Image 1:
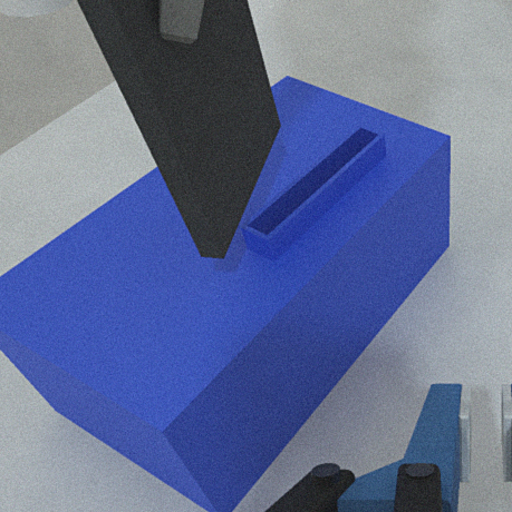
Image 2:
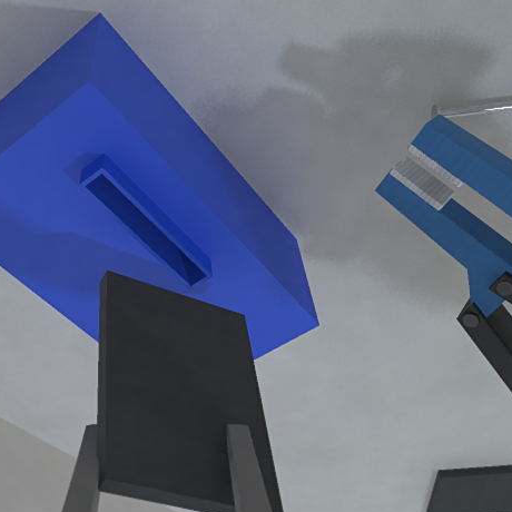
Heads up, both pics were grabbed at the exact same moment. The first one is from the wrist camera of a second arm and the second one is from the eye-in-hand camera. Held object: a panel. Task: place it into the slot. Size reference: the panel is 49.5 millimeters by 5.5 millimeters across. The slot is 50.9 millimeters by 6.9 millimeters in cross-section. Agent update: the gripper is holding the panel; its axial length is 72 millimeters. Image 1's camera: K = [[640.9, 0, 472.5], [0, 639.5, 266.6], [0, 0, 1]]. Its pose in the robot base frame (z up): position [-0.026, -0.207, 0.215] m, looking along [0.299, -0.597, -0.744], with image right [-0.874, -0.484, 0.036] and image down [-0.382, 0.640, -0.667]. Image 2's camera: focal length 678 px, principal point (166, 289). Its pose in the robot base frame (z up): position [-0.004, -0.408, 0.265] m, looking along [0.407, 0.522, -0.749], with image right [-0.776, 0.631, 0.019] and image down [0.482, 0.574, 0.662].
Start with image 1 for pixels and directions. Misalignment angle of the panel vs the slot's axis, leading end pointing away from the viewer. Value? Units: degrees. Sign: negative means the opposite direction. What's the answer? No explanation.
2
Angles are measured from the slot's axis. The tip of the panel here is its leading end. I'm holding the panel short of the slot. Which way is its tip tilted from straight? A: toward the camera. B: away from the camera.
B
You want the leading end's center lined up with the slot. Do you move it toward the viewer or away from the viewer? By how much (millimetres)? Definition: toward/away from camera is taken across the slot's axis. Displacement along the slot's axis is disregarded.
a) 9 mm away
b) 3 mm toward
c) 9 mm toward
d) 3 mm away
a
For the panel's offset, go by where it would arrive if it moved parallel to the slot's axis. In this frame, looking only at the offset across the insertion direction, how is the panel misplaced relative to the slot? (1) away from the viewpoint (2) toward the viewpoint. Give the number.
2
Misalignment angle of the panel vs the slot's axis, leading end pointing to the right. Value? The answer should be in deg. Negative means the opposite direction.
2
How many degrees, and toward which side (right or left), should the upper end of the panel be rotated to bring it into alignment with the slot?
2° to the right
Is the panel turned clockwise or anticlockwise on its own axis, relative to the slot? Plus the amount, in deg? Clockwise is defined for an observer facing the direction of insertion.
24° anticlockwise
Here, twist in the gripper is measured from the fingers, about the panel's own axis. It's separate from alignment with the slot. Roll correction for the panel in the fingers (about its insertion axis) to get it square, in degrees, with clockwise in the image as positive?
-27°
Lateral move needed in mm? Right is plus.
19 mm
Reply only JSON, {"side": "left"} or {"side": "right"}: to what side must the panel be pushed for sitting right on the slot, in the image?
{"side": "right"}
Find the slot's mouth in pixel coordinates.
(318, 176)
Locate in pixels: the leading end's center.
(245, 185)
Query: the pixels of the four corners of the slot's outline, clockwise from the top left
(247, 225), (360, 127), (379, 134), (267, 235)
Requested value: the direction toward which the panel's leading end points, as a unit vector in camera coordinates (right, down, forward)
[-0.02, 0.63, 0.78]
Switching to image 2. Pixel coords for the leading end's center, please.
(174, 298)
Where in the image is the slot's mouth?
(149, 233)
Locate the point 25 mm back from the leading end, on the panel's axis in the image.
(180, 357)
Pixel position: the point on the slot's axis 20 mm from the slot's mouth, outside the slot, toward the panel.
(149, 275)
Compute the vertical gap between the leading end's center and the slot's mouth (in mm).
9
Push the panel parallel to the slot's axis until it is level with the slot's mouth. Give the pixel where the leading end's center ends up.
(173, 281)
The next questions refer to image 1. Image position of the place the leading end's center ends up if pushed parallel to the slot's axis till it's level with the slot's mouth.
(252, 209)
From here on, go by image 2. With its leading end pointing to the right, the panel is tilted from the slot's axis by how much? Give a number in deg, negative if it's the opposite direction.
-2
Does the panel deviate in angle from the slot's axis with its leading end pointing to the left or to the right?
left
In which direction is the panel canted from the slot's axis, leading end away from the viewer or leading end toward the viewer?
toward
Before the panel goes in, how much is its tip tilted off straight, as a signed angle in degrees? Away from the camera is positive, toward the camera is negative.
-2°
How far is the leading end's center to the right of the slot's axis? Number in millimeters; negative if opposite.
7
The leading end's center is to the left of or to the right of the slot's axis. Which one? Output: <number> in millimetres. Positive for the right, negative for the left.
7
